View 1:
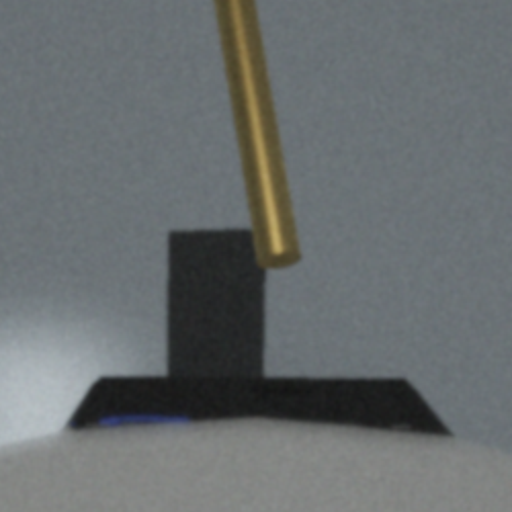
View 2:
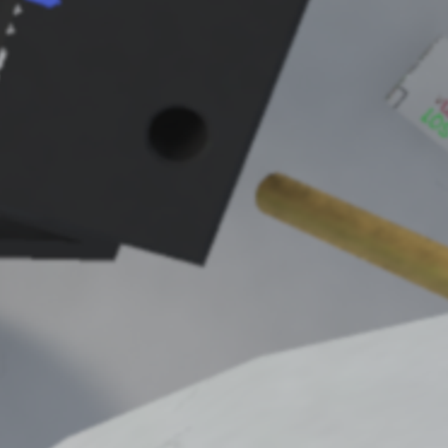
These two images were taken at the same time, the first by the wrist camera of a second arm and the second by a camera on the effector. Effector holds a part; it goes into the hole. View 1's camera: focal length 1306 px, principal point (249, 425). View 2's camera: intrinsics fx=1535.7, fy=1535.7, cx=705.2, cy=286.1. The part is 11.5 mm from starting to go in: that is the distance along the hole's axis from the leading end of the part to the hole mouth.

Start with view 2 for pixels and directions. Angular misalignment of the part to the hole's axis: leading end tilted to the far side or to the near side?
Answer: Near side
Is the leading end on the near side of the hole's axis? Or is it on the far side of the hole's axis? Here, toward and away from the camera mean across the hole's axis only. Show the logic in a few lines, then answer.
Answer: View 2: leading end at (273, 193), hole at (178, 135)
View 1: leading end at (279, 260), hole at (283, 388)
Let g be the gap along the axis, d the offset away from view 2's camera, and s the offset to the right in view 2
s ≈ 6.4 mm
In view 2 it looks 8.3 mm out along the axis: 0.31 g + 0.95 d - 0.06 s = 8.3
In view 1 it looks 12.7 mm out along the axis: 0.99 g + 0.12 d + 0.12 s = 12.7
Solving: g = 11.4 mm, d = 5.4 mm
Final answer: Far side
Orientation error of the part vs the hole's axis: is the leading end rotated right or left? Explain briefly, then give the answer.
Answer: Leading end at (273, 193)
20 mm back along its center line: (405, 253)
If it were straight, that would be at (309, 267)
The difference has a component of 95.4 px right
At about 11.08 px/mm, that's 95.4 / 11.08 = 8.6 mm
Its back end leans asin(8.6 / 20) = 25° that way, so its leading end points left
Final answer: Left
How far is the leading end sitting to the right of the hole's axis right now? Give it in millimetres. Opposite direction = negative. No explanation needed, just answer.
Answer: 6.4
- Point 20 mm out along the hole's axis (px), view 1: (286, 174)
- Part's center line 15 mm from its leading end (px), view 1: (256, 125)
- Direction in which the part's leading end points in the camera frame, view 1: [0.16, 0.96, -0.25]
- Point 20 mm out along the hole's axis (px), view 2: (202, 199)
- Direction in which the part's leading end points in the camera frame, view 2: [-0.77, -0.31, 0.55]
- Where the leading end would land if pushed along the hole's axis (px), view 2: (256, 158)
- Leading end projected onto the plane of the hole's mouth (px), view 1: (278, 374)
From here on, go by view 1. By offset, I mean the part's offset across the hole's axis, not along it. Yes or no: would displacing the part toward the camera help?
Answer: Yes
